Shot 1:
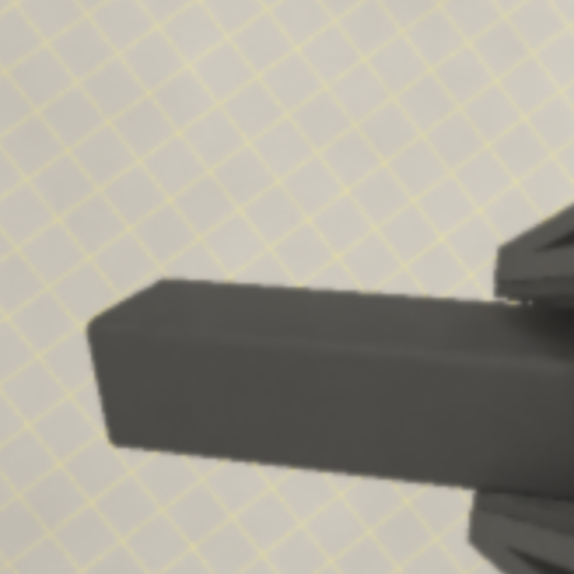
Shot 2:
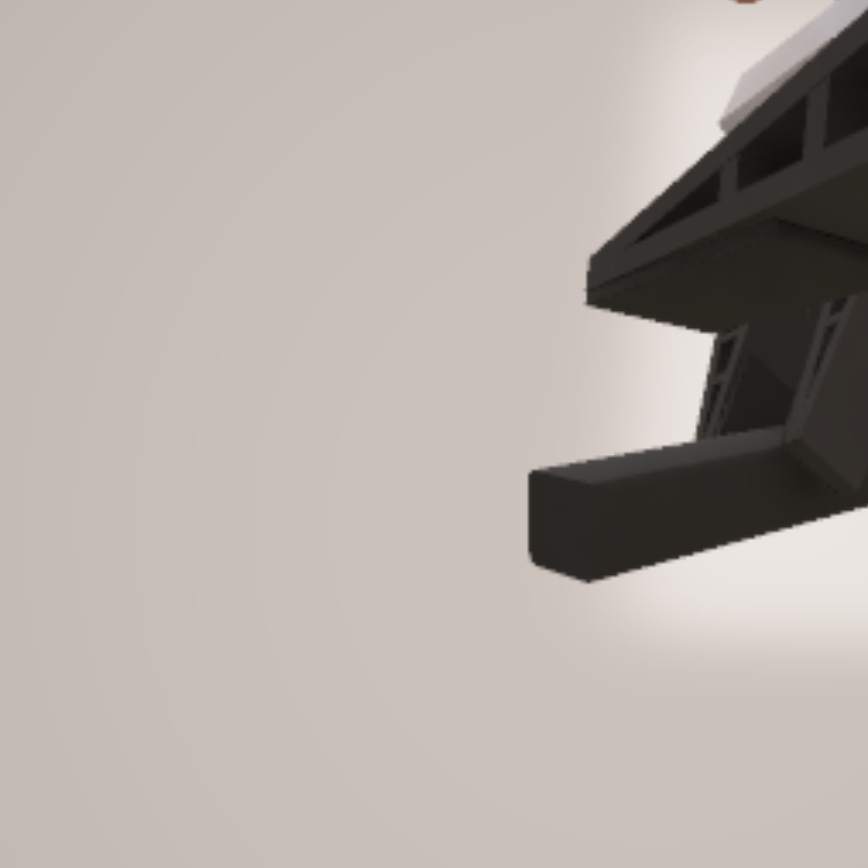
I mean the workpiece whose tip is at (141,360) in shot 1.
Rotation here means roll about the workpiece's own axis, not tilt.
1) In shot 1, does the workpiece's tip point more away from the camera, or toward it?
away
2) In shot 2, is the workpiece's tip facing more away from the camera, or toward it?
toward
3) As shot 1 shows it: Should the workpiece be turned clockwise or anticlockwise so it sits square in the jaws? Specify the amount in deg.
clockwise, 27°
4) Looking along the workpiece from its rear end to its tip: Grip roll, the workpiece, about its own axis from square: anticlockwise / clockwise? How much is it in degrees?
anticlockwise, 27°
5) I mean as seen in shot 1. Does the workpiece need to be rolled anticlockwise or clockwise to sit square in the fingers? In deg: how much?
clockwise, 27°
